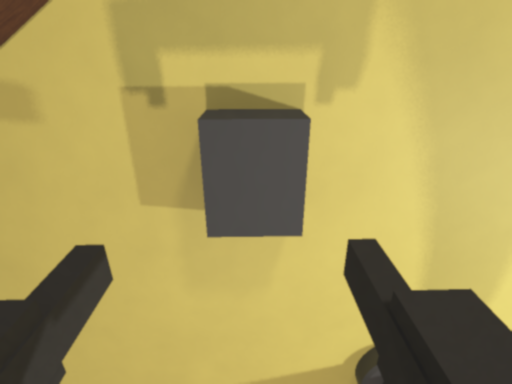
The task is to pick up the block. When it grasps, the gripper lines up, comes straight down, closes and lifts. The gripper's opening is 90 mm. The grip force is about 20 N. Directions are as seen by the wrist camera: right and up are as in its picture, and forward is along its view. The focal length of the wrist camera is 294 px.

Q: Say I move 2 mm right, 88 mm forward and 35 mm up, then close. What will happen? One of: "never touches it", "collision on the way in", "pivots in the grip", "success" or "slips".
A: success

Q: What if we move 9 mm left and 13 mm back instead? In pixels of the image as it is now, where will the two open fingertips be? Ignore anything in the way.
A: [65, 269] and [330, 263]

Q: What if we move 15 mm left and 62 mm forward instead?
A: [136, 236] and [287, 233]
